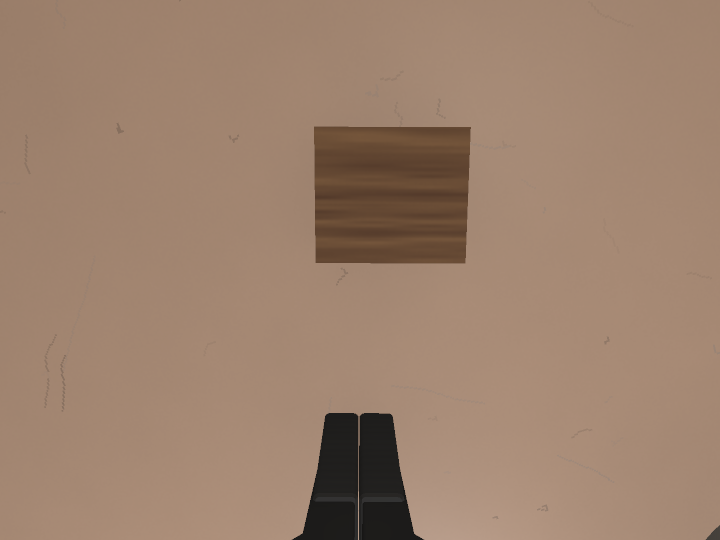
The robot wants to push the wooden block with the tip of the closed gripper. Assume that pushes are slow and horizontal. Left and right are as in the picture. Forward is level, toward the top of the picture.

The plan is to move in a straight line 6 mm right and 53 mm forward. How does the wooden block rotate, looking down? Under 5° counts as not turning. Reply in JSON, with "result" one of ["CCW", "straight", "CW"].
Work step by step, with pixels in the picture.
The push goes from [358, 442] to [383, 238].
In the picture, it goes mostly up.
The center of mass is at [389, 195].
The push's line passes through the center of mass.
Pushing up, through the center of mass, slides it with almost no turn.
Answer: {"result": "straight"}
